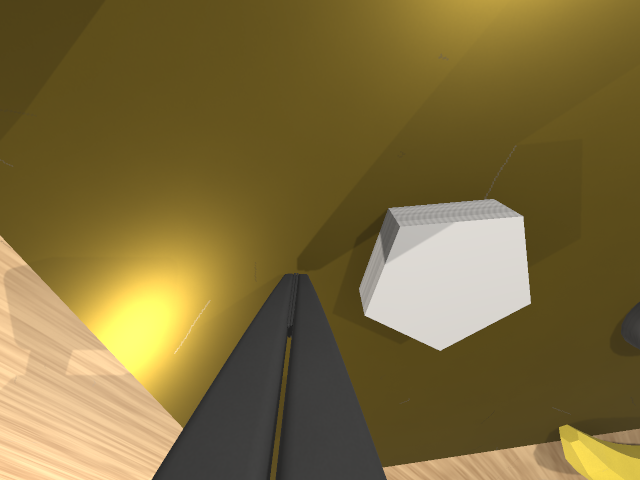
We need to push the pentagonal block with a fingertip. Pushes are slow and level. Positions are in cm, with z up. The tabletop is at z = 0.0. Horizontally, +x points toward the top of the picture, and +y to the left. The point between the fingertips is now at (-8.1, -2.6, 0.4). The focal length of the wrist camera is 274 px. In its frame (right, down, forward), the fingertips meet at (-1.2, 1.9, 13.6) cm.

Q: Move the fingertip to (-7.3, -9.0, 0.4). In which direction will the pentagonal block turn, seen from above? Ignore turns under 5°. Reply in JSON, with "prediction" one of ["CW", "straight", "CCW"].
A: {"prediction": "straight"}
